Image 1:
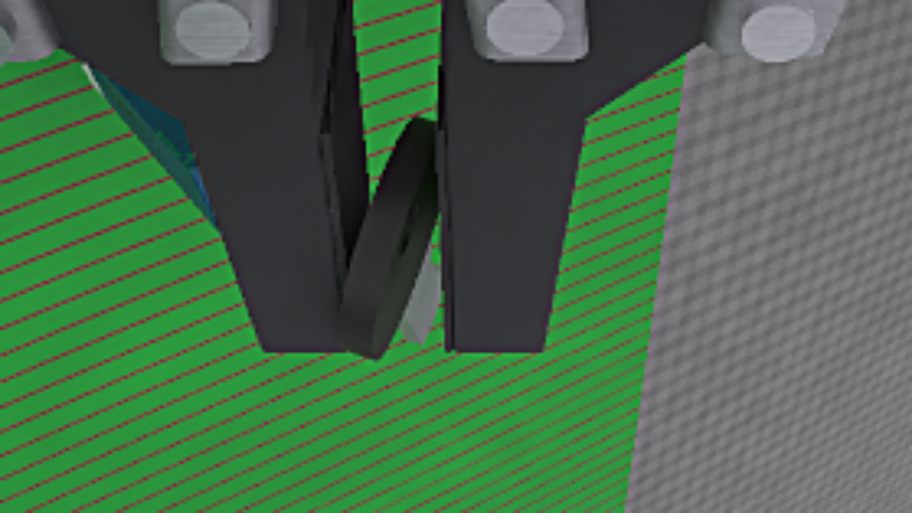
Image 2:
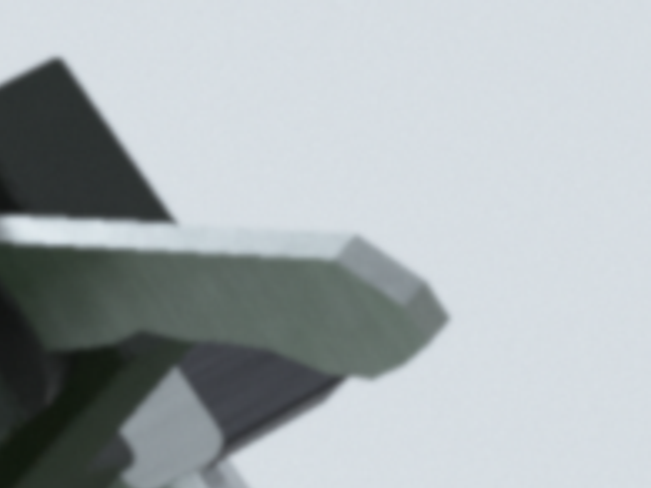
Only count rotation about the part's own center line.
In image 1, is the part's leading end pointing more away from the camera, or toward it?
Away
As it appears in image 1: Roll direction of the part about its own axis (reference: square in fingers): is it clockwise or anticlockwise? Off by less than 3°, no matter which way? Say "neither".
Clockwise
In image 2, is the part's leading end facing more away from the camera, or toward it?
Toward
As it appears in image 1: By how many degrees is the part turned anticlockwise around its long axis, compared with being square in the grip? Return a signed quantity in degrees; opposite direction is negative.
-18.4
